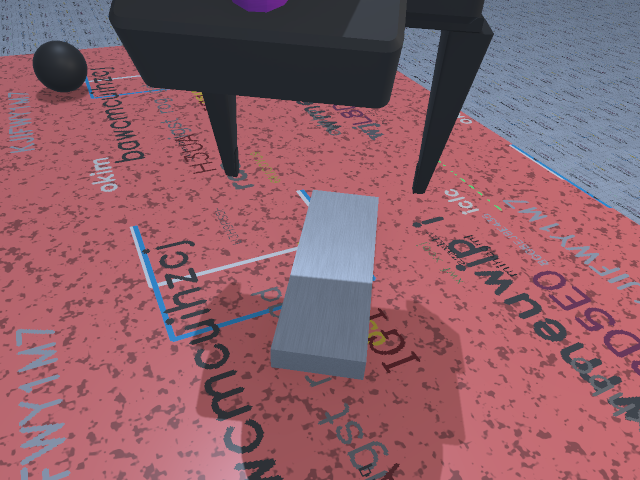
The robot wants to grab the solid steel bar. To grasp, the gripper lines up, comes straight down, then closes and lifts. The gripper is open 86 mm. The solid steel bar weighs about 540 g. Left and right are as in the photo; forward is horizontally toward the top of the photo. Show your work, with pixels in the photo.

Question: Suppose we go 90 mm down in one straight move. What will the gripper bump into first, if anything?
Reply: Path of the gripper's tip: (324, 182) to (316, 310)
Height above the table: 57 mm to -33 mm
After 58 mm, a finger hits the table at (243, 259).
Answer: The table
